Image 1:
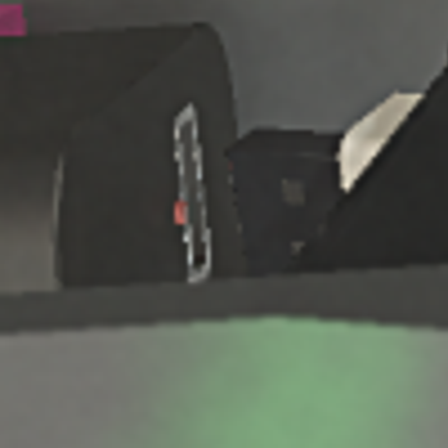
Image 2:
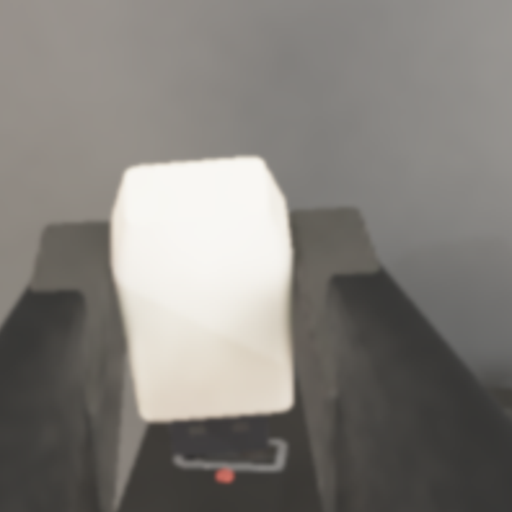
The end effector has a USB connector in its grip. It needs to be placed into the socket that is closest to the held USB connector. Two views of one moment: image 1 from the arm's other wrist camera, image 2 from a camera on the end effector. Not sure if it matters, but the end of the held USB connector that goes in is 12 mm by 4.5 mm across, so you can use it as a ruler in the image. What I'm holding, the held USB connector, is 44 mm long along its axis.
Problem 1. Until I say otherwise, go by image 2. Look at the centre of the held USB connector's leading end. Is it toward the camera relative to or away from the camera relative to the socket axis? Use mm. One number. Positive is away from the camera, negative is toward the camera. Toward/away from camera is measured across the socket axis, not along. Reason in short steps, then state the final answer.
Image 2: tip at (220, 439), socket at (230, 452)
Image 1: tip at (251, 205), socket at (192, 196)
Let g be the gap along the axis, d the offset away from image 2's camera, and s the offset to the right in image 2
s ≈ -1.2 mm
In image 2 it looks 1.7 mm out along the axis: 0.81 g + 0.58 d = 1.7
In image 1 it looks 4.6 mm out along the axis: 0.97 g + 0.21 d + 0.09 s = 4.6
Solving: g = 6.0 mm, d = -5.5 mm
Answer: -5.5
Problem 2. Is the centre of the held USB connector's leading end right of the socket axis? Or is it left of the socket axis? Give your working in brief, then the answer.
Tip at (220, 439), socket at (230, 452)
Gap along the axis ≈ 6.0 mm
Pushed straight in, it lands at (222, 478)
Its miss has a component of 9.2 px left
Scale that way ≈ 7.64 px/mm
Offset = 9.2 / 7.64 = 1.2 mm
Answer: Left
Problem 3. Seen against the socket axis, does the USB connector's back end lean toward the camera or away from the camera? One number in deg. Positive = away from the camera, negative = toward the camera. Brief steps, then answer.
If it were straight, the USB connector would be seen about 55° from end-on
It's seen about 34° from end-on
Its back end leans 55 - 34 = 21° toward the camera, so its tip points away from the camera
Answer: -21
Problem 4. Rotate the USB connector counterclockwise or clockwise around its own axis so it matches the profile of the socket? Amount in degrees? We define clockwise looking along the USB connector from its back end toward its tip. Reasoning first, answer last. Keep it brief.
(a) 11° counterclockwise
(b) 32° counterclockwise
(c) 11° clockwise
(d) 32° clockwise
Across its tip, its midline runs from (173, 443) to (268, 435)
Matched to the socket, that would run from (173, 435) to (268, 443)
So it's rolled about 11° counterclockwise
Answer: c
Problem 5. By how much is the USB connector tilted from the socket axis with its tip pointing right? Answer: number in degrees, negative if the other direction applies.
1
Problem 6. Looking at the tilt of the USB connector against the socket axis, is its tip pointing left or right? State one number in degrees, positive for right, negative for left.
1
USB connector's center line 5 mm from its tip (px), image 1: (305, 209)
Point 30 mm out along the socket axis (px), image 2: (220, 248)
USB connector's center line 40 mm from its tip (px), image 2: (198, 216)
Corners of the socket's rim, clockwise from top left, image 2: (187, 439), (279, 444), (275, 466), (181, 461)
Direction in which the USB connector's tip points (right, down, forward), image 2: [0.06, 0.66, 0.75]
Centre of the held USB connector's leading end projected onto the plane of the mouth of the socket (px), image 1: (177, 210)
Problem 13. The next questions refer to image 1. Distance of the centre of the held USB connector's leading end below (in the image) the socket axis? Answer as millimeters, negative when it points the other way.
1.1
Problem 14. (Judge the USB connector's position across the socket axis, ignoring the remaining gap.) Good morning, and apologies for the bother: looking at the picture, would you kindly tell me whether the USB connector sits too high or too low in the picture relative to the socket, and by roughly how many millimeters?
Too low, by 1.1 mm
